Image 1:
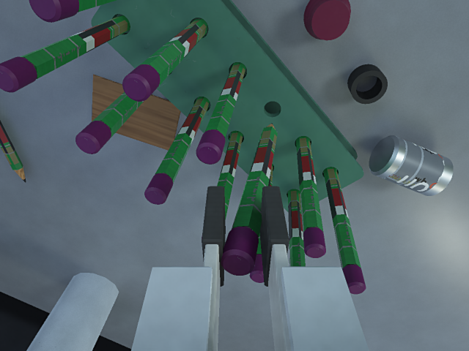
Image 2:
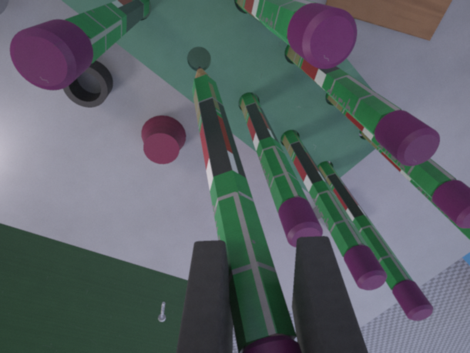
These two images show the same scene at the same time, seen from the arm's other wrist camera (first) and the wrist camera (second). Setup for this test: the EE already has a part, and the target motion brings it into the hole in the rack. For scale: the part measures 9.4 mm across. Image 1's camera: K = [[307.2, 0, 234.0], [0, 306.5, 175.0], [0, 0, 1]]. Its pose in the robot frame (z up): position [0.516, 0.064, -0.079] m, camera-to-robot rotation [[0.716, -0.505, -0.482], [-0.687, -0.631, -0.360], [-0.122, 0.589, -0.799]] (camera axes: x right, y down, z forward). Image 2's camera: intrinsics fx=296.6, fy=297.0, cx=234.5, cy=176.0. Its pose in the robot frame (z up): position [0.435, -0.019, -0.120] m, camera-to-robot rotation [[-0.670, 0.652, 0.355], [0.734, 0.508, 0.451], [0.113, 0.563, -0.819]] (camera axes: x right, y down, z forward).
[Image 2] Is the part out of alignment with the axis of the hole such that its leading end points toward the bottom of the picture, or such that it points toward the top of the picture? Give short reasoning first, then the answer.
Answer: Leading end at (199, 67)
50 mm back along its center line: (216, 136)
If it were straight, that would be at (202, 115)
The difference has a component of 22.3 px toward the bottom of the picture
At about 3.28 px/mm, that's 22.3 / 3.28 = 6.8 mm
Its rear end leans asin(6.8 / 50) = 8° that way, so its leading end points toward the top of the picture
Final answer: Up
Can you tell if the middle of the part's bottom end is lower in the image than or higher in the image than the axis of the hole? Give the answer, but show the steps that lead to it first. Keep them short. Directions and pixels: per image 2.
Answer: Leading end at (199, 67), hole at (199, 59)
Gap along the axis ≈ 18.6 mm
Pushed straight in, it lands at (198, 57)
Its miss has a component of 2.4 px toward the top of the picture
Scale that way ≈ 2.27 px/mm
Offset = 2.4 / 2.27 = 1.1 mm
Final answer: Higher
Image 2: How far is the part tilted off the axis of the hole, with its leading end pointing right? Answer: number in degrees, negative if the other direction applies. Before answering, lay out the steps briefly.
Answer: Leading end at (199, 67)
50 mm back along its center line: (216, 136)
If it were straight, that would be at (202, 115)
The difference has a component of 13.0 px right
At about 3.56 px/mm, that's 13.0 / 3.56 = 3.7 mm
Its rear end leans asin(3.7 / 50) = 4° that way, so its leading end points left
Final answer: -4
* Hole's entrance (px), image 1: (272, 109)
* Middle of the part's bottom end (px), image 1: (271, 123)
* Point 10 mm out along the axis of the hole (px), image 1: (272, 116)
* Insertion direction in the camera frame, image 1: [0.12, -0.59, 0.80]
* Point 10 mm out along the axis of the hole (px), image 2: (199, 64)
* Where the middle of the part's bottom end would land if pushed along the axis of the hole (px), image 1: (272, 110)
